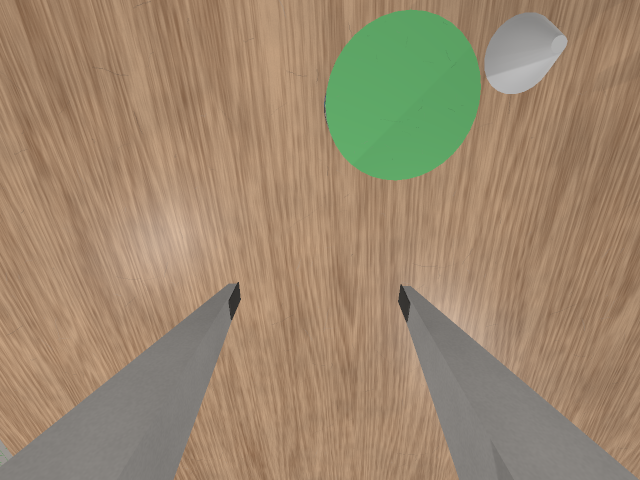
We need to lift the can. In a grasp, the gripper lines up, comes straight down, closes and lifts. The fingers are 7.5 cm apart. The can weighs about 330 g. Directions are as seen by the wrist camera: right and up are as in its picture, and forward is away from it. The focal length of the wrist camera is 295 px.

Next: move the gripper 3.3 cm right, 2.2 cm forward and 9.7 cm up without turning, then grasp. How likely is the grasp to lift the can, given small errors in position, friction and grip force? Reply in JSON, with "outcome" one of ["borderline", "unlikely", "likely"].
{"outcome": "likely"}

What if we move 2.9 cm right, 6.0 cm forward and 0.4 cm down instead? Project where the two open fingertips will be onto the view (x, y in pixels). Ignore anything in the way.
(307, 282) and (418, 283)

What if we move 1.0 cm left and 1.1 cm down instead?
(219, 313) and (378, 315)

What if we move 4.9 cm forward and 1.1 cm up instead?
(260, 260) and (378, 262)

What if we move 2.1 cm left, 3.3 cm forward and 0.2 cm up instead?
(219, 277) and (347, 279)

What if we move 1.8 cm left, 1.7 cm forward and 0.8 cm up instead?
(215, 270) and (357, 272)

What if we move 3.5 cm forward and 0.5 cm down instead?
(255, 288) and (383, 290)

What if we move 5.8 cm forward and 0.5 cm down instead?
(263, 282) and (375, 284)

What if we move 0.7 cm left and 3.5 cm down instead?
(225, 365) and (384, 367)
